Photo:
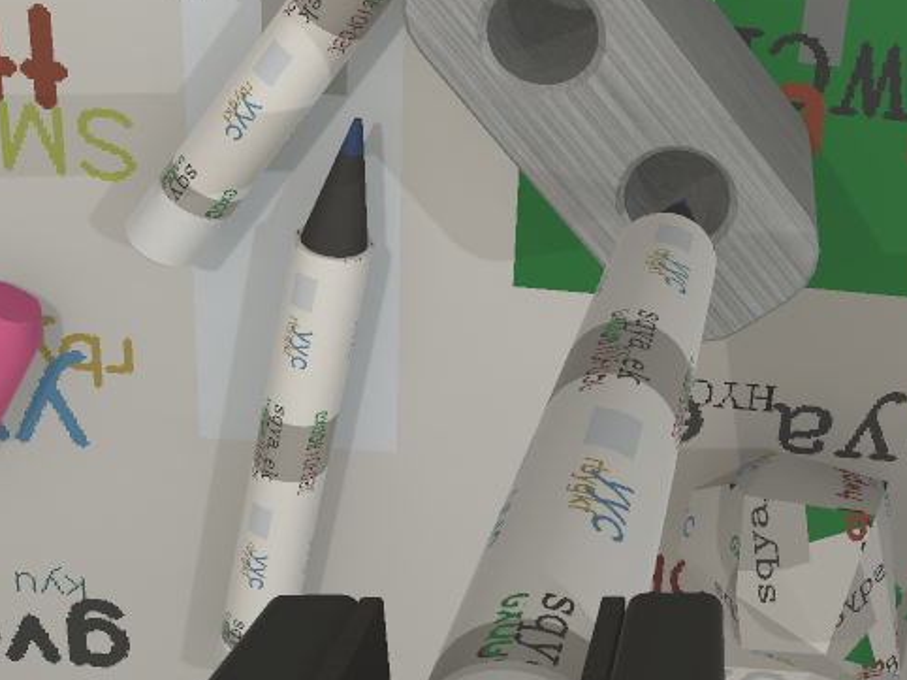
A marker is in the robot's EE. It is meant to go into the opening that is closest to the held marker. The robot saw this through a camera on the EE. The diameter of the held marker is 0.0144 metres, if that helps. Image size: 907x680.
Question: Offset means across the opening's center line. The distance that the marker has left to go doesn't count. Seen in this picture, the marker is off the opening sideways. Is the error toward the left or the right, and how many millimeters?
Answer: Toward the right, 1 mm
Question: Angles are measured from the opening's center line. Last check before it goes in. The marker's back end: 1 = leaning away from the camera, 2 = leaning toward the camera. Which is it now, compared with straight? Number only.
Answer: 2
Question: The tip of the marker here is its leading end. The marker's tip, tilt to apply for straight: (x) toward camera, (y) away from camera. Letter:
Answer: x
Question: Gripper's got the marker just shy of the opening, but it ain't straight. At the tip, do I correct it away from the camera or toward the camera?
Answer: Toward
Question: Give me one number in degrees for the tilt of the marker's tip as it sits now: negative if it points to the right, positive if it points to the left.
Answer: -3.3°
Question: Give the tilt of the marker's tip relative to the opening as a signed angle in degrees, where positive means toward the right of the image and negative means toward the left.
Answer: +3.3°
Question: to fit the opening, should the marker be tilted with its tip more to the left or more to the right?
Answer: left
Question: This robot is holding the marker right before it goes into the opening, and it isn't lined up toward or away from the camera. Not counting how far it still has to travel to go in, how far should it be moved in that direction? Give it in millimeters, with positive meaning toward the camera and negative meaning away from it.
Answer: -1 mm
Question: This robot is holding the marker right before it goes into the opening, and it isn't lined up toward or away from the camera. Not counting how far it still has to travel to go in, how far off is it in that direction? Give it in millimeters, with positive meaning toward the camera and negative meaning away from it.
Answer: +1 mm
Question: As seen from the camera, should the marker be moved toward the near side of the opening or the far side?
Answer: far
